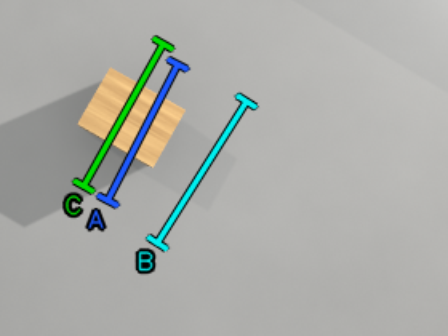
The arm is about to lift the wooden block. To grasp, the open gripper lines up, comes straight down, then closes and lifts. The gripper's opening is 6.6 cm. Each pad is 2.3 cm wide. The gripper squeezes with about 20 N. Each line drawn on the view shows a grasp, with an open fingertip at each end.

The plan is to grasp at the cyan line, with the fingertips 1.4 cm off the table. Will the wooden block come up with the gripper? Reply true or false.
false
